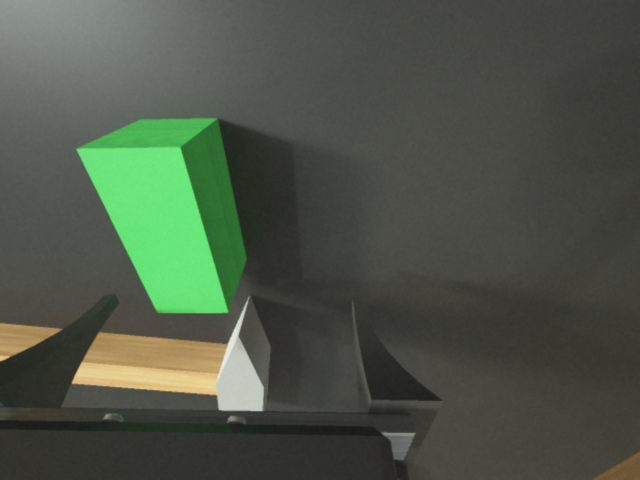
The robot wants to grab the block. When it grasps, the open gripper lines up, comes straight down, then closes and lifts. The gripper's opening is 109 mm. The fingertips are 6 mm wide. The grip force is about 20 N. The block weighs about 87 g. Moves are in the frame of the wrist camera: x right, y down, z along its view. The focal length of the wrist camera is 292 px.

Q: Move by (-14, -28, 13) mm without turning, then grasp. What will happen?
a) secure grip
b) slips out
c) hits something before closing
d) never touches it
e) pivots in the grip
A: a

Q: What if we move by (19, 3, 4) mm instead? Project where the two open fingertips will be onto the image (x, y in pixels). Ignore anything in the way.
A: (163, 303) and (390, 307)

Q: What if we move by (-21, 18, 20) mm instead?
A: (103, 324) and (308, 328)

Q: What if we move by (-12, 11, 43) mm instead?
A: (146, 302) and (324, 306)

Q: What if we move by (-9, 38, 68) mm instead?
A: (171, 334) and (327, 336)

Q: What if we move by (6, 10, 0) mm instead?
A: (129, 318) and (364, 323)
